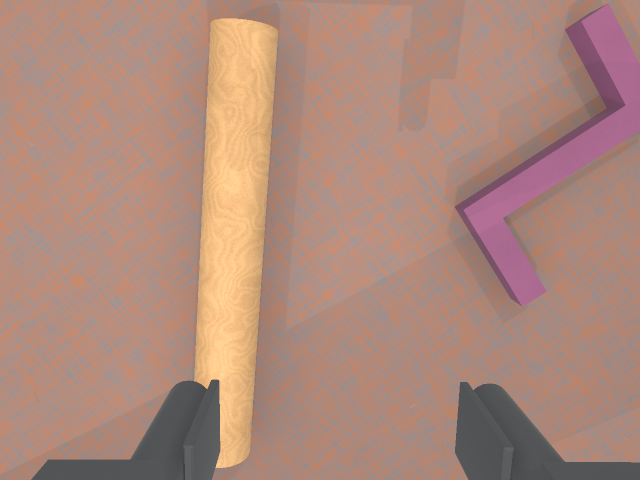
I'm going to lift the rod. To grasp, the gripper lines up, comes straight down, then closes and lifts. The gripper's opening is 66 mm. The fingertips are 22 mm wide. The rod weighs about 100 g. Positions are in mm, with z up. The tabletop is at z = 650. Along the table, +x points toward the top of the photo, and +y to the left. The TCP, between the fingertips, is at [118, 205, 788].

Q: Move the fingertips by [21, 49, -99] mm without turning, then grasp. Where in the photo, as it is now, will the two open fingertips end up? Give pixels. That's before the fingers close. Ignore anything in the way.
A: [149, 264] and [292, 266]

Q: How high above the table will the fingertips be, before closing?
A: 39 mm

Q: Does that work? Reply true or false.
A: false

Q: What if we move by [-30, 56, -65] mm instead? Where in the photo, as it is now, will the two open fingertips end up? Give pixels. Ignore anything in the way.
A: [115, 403] and [274, 404]
